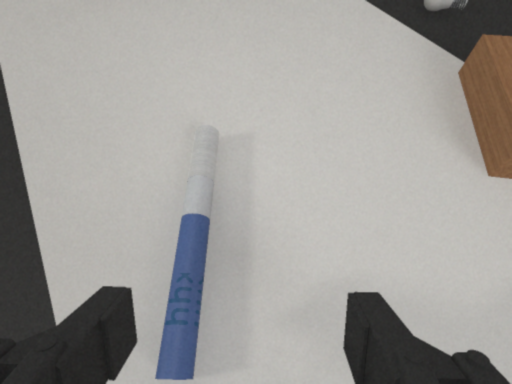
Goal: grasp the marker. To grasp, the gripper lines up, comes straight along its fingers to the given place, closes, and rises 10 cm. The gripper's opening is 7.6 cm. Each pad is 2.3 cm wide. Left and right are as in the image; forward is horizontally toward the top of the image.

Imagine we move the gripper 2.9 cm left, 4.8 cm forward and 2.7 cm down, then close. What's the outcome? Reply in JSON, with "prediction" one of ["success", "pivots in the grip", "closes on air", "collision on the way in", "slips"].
{"prediction": "success"}

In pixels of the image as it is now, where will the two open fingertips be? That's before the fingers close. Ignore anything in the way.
[119, 225] and [261, 227]

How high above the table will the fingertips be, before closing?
1.5 cm

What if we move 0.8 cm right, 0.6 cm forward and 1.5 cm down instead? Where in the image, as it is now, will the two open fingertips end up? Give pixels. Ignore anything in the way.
[171, 303] and [354, 308]

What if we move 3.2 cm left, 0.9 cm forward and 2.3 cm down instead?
[88, 300] and [256, 304]

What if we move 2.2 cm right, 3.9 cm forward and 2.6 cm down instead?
[214, 240] and [365, 242]

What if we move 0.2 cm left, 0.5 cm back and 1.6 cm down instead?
[143, 334] and [332, 339]

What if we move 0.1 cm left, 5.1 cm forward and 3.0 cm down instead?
[173, 222] and [314, 224]
